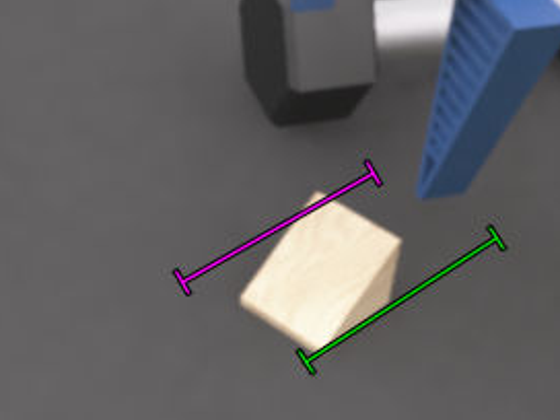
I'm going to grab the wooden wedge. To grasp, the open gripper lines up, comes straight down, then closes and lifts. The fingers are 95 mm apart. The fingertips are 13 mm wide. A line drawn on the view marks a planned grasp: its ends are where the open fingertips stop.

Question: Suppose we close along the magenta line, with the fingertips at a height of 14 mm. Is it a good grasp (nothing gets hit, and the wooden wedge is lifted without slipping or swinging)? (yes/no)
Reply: no
